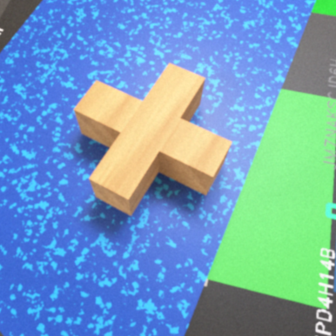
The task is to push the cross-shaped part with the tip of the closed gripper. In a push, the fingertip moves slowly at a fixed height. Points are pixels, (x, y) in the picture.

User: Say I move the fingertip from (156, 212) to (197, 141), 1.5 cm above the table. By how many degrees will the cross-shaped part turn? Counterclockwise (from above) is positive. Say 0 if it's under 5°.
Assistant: 29
